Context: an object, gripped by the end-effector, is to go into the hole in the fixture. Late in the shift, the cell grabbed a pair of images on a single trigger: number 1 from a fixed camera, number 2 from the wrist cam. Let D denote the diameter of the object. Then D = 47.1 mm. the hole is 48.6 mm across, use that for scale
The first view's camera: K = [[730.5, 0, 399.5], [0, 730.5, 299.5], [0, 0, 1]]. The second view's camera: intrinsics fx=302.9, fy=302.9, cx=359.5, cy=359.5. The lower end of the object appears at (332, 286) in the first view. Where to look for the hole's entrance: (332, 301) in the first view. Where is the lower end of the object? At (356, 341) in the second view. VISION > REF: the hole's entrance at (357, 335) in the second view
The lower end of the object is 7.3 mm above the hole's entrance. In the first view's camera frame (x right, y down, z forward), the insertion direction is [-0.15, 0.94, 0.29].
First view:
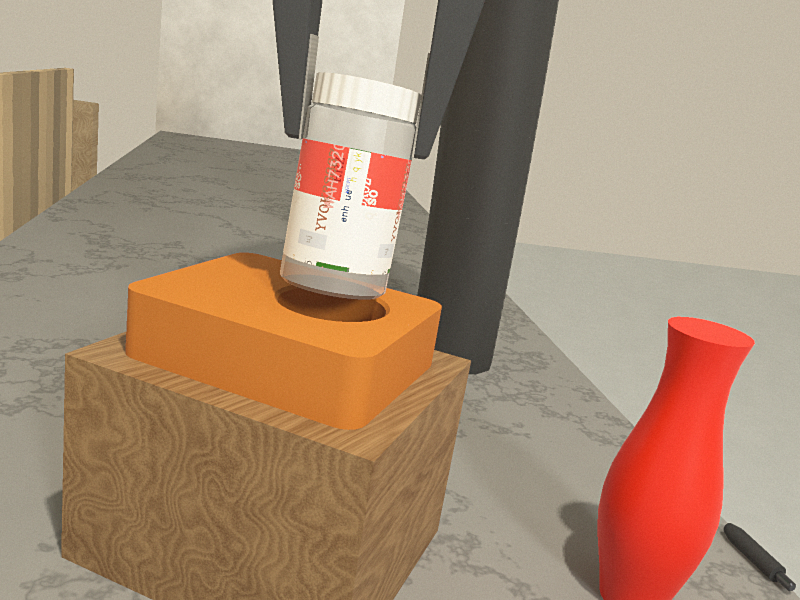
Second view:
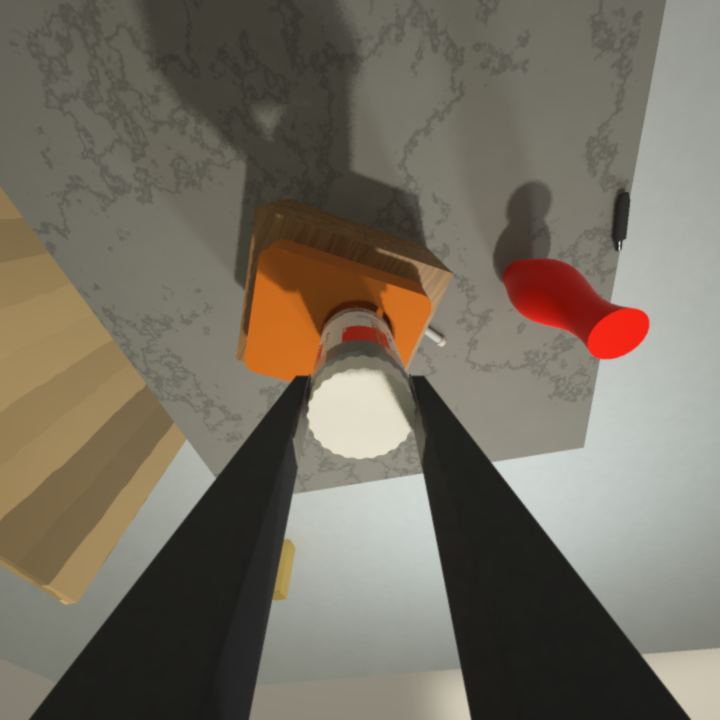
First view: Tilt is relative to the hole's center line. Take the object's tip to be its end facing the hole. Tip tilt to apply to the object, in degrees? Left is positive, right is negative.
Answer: -3°
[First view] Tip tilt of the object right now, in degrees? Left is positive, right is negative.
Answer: +3°
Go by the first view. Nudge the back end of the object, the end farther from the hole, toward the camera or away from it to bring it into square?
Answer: Toward the camera
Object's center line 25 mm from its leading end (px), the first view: (342, 230)
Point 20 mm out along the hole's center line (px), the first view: (338, 258)
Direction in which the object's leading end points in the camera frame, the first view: [-0.20, 0.96, 0.19]
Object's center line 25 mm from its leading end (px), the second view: (357, 356)
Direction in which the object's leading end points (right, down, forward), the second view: [-0.04, -0.41, 0.91]
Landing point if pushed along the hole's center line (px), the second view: (356, 336)
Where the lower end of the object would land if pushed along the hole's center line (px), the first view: (330, 301)
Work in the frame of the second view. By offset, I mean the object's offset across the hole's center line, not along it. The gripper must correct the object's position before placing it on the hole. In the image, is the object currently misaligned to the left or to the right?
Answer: To the left
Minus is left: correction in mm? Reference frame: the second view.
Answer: 1 mm
